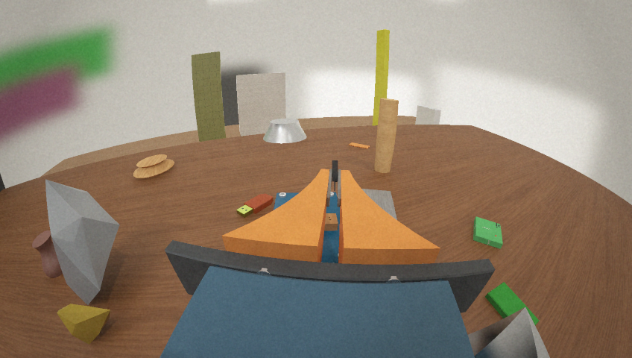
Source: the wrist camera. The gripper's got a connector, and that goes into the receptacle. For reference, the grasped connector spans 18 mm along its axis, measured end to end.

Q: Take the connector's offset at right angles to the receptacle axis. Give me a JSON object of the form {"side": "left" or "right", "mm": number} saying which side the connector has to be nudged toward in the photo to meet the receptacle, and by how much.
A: {"side": "left", "mm": 2.1}
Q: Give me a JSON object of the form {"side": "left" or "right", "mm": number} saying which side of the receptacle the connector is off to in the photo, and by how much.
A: {"side": "right", "mm": 2.1}
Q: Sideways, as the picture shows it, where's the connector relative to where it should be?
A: Too far right
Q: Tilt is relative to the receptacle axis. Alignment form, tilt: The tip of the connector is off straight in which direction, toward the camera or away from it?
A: The tip is off straight by 22° toward the camera.
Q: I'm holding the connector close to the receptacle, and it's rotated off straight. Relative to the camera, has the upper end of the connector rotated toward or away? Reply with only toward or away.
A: away
